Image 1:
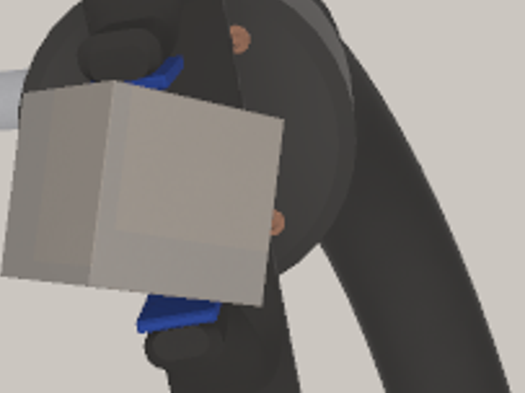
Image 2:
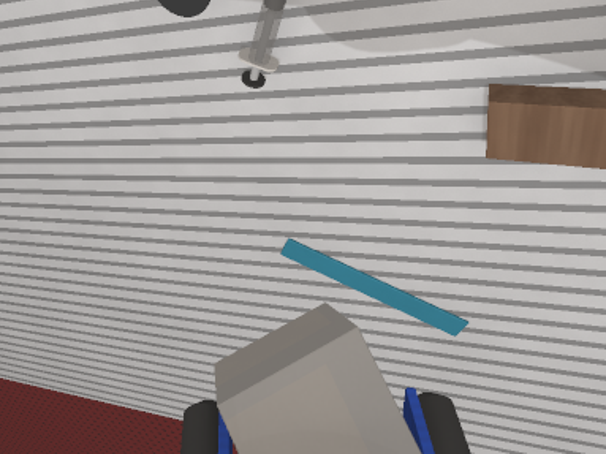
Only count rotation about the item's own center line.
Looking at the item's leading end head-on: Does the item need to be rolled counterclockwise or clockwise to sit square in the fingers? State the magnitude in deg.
24 deg counterclockwise
